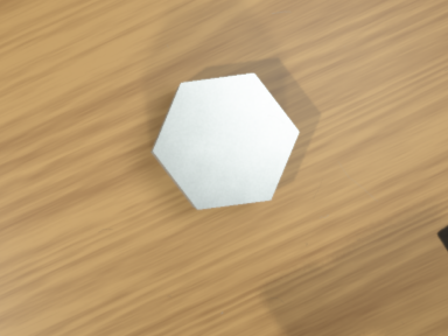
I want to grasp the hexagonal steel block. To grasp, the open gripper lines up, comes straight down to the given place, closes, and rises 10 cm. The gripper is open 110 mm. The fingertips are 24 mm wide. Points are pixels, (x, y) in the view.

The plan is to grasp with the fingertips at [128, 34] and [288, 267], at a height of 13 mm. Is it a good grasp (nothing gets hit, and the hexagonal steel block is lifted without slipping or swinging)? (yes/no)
yes
